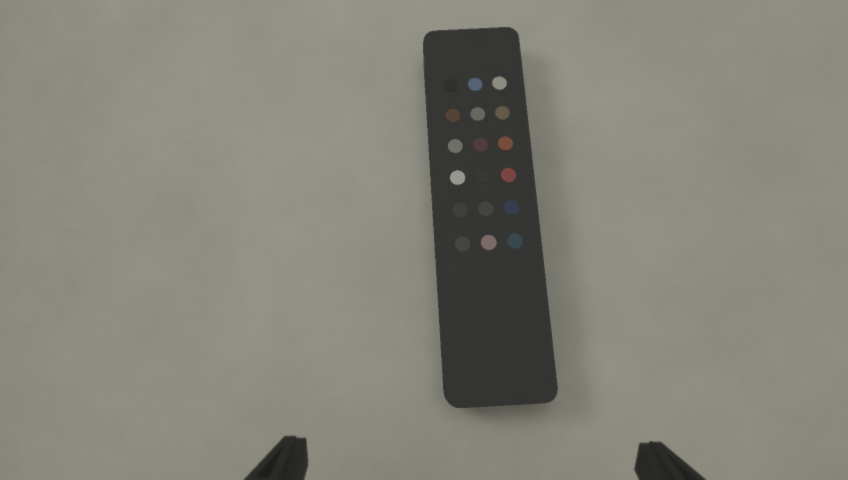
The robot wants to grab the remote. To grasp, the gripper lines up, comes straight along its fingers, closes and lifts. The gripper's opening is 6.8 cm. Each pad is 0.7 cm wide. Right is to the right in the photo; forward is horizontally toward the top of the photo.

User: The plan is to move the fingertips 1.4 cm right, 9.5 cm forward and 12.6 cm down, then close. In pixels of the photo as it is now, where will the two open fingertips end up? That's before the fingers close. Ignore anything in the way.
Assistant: [403, 200] and [545, 202]

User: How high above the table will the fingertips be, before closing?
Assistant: 1.2 cm

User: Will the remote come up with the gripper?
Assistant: Yes.

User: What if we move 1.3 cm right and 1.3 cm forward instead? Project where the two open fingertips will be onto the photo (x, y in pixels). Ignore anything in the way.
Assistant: [372, 383] and [691, 387]
